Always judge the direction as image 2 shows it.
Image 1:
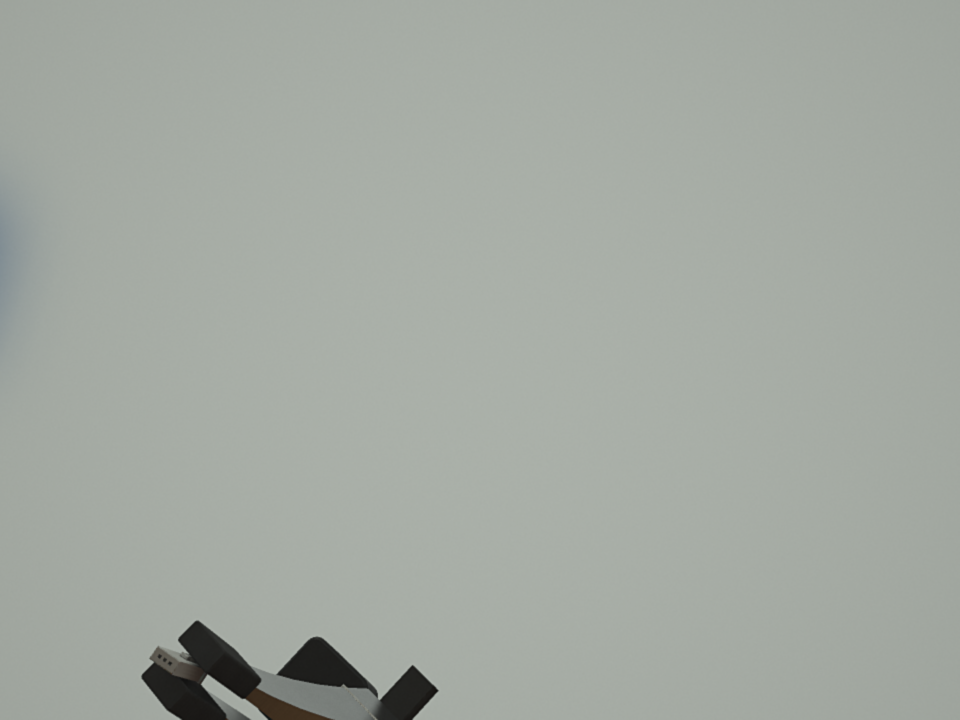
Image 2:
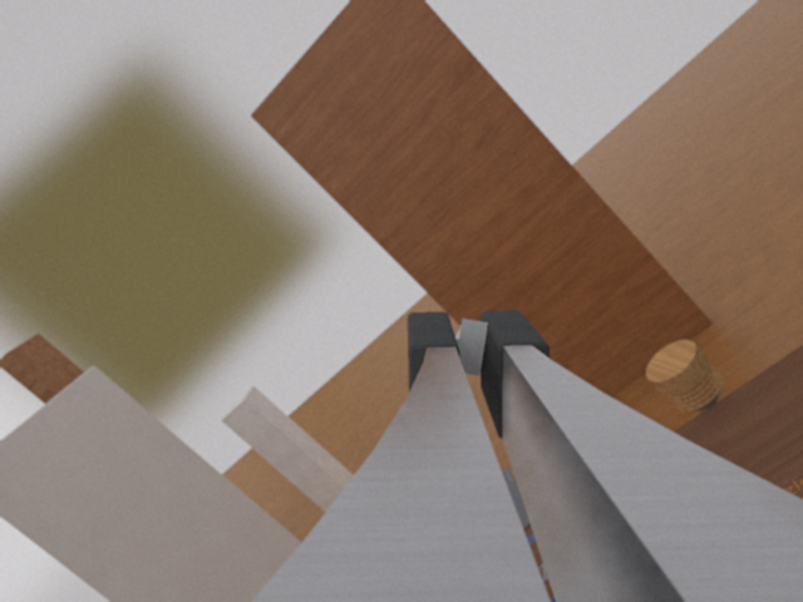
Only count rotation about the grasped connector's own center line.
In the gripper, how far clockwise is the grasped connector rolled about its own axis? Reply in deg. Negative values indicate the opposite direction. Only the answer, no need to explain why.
+11

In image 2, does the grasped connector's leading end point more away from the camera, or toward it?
Away

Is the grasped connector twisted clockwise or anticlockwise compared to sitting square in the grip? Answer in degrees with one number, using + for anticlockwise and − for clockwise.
-11

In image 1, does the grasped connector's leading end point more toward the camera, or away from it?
Toward
